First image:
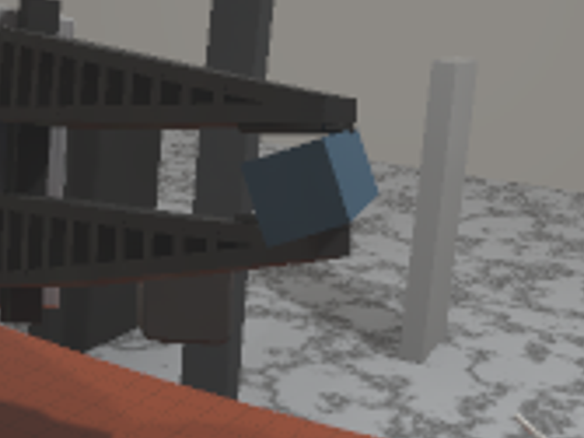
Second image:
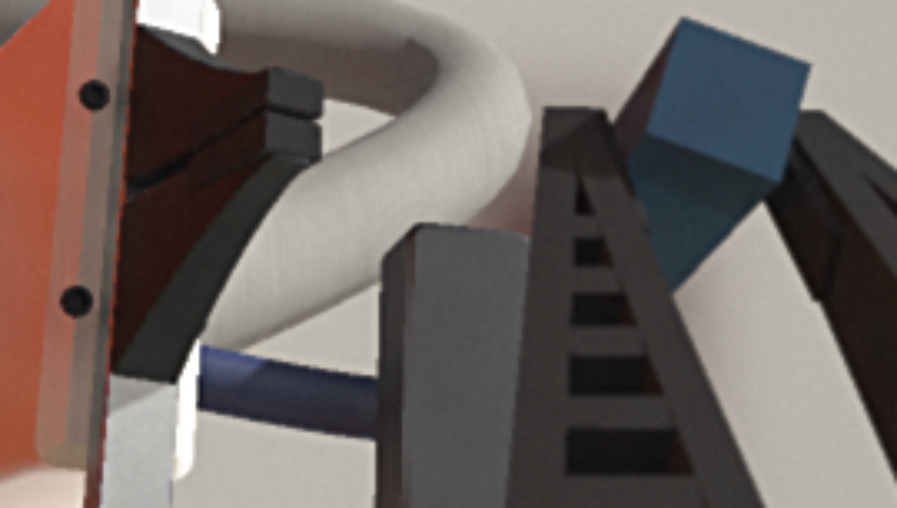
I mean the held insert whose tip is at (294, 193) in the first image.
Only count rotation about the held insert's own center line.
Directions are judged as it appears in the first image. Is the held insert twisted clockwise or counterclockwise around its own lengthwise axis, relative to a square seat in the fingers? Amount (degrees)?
Counterclockwise, 20 degrees
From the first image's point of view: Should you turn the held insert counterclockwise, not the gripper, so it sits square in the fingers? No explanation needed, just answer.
No
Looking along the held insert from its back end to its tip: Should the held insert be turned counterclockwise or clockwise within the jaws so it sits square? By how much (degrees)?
Counterclockwise, 20 degrees
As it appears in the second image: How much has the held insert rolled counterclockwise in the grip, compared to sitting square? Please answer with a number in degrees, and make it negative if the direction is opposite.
-20
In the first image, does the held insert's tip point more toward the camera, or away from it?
Toward
